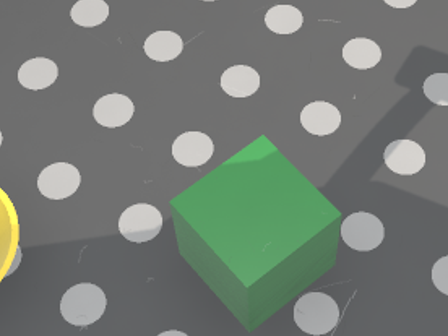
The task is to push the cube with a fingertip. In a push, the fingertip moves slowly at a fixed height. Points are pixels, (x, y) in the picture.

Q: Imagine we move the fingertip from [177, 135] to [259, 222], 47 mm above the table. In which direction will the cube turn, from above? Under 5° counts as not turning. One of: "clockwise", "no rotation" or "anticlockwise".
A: no rotation
